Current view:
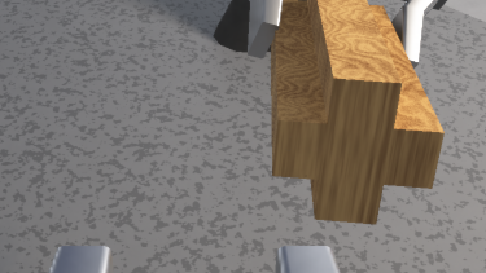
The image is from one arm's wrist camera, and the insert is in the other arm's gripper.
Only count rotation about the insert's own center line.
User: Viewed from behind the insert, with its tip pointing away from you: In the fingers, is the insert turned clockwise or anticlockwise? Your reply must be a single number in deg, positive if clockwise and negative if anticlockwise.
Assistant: 12
